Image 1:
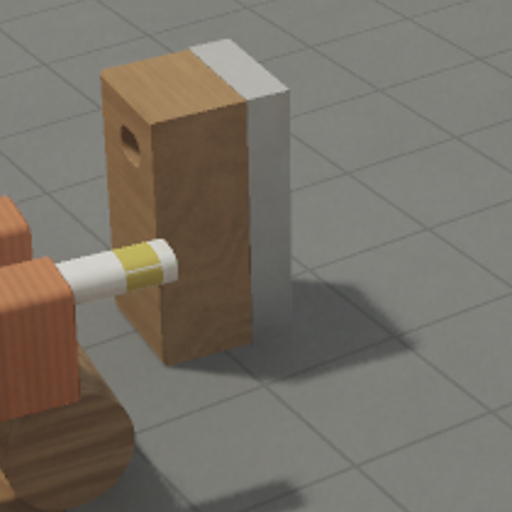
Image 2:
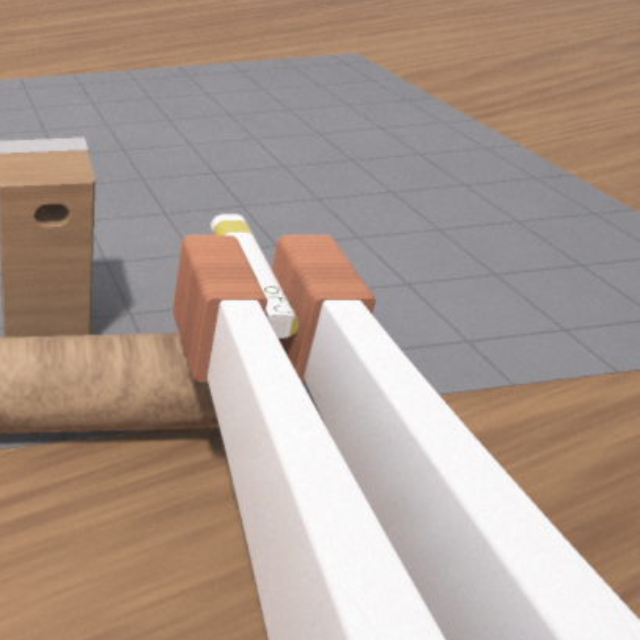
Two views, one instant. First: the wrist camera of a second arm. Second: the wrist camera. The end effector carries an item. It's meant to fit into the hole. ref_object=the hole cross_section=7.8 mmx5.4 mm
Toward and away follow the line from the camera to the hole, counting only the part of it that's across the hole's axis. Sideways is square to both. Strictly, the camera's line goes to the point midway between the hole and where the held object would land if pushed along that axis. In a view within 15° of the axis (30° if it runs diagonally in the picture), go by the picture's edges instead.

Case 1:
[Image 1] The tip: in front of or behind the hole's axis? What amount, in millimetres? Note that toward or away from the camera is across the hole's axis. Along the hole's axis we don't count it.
32.0 mm in front
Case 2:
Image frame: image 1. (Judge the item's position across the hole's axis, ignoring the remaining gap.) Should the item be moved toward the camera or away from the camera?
away from the camera
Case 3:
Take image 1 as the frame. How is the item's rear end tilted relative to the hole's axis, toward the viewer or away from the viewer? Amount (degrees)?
2° away
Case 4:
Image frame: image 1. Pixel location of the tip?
[168, 259]
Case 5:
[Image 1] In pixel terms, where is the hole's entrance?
[130, 145]
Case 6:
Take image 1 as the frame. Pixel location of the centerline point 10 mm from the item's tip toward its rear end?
[102, 275]
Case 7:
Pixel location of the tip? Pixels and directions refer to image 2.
[227, 224]
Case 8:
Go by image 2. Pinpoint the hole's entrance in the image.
[52, 215]
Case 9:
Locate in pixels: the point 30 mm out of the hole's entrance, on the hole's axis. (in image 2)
[64, 289]
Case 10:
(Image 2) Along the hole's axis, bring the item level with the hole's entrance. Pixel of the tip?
[216, 204]
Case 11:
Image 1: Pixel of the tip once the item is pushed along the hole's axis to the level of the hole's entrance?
[229, 243]
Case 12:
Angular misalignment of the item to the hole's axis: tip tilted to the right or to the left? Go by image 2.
right
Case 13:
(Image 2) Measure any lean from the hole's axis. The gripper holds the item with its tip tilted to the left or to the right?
The tip is tilted to the right.
